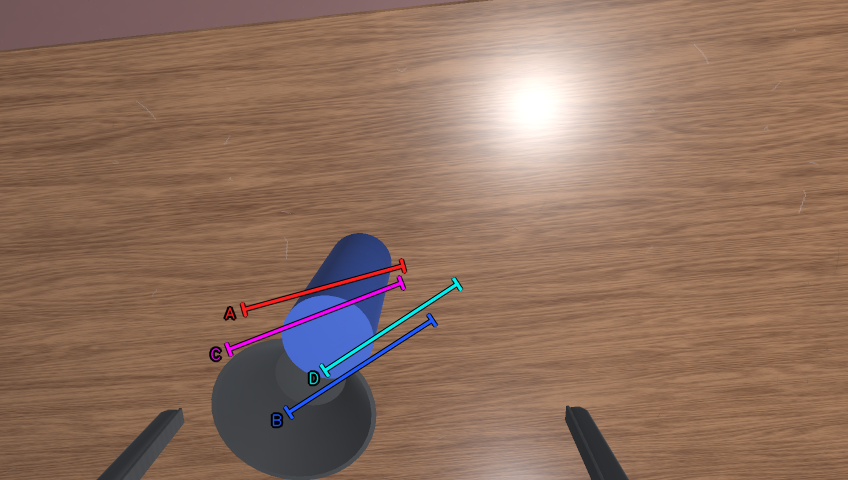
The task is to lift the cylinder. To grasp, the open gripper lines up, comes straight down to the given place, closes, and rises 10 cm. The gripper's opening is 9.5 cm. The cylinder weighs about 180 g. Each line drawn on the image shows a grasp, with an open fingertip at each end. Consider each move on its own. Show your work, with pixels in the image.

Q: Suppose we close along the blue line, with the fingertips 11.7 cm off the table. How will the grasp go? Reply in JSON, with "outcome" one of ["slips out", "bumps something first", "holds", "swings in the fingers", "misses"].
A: Open fingertips: (288, 412) and (432, 320)
Way in: clear.
The fingers overlap it by 0.3 cm from their tips.
They meet a corner or a slope.
That's too steep for friction to hold.
Answer: {"outcome": "slips out"}

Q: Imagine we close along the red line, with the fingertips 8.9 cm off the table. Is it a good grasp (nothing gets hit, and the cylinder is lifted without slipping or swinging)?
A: Open fingertips: (243, 309) and (403, 265)
Way in: clear.
The fingers overlap it by 3.0 cm from their tips.
They meet a corner or a slope.
That's too steep for friction to hold.
Answer: No
